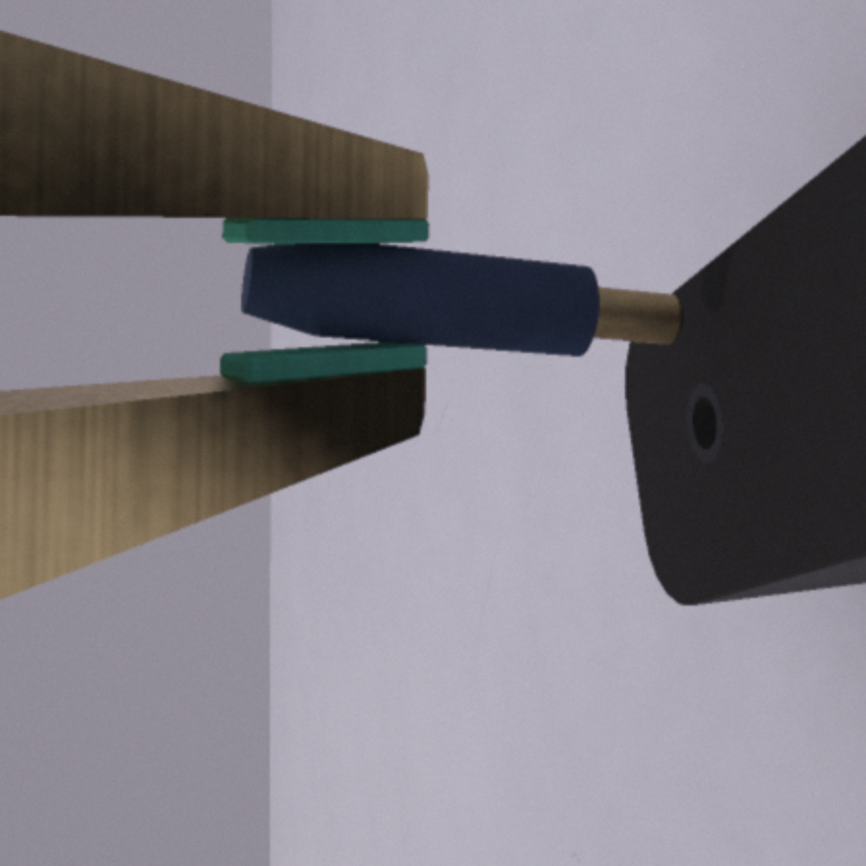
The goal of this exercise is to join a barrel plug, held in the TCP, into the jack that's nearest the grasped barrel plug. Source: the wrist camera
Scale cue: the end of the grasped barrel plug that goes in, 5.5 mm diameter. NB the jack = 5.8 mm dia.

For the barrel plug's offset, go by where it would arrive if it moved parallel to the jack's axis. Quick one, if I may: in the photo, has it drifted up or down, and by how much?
Up, 11.3 mm
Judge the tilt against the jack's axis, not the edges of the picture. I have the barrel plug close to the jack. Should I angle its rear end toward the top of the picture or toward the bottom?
Bottom
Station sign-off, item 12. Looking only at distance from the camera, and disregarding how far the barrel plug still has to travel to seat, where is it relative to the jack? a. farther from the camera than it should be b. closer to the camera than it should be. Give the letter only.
b
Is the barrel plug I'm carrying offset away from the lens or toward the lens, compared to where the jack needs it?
It's offset toward the lens.
